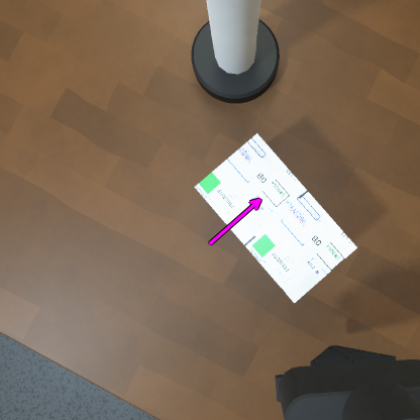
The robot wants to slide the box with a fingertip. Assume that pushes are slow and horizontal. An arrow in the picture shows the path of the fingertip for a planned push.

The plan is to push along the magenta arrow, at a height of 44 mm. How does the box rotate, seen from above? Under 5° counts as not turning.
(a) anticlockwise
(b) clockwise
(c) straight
b
